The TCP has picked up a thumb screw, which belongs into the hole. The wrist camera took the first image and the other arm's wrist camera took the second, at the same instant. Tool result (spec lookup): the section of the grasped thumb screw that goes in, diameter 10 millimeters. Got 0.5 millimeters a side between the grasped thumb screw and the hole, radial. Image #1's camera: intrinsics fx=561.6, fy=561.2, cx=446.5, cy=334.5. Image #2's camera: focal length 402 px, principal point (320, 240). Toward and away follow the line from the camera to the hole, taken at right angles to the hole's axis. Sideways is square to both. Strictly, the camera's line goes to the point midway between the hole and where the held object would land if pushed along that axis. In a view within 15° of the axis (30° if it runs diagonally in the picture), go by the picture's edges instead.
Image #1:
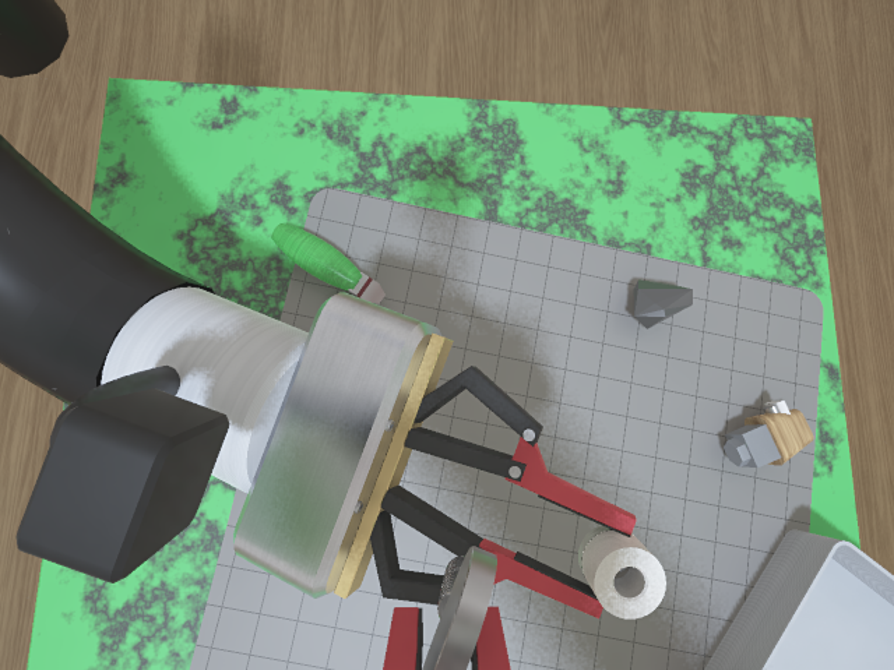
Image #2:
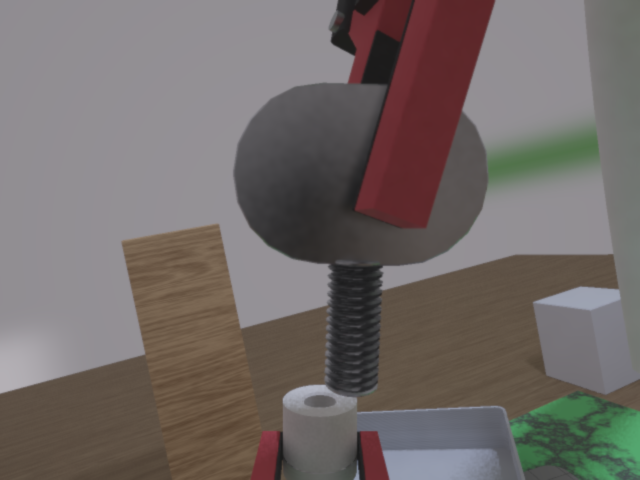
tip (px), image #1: (462, 572)
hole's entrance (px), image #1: (630, 583)
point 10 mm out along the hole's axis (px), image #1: (640, 596)
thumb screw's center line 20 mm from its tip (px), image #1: (457, 604)
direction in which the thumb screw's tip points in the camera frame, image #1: [0.09, 0.00, 1.00]
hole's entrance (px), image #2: (320, 399)
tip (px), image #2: (351, 384)
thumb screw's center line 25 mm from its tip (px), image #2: (356, 248)
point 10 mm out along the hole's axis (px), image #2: (320, 369)
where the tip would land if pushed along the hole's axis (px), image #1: (459, 536)
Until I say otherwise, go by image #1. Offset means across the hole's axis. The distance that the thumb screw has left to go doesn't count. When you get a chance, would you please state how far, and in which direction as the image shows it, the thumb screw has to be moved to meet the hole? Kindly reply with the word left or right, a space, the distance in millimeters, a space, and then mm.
right 47.2 mm
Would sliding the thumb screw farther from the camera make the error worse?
No
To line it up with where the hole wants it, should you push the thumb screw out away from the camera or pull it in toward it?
Push out
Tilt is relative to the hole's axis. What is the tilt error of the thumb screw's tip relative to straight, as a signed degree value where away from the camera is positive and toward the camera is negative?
+2°
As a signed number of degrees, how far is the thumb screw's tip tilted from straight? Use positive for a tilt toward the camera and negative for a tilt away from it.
-2°
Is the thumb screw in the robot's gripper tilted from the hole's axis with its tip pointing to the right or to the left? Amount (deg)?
5° right
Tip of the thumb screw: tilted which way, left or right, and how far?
5° to the right
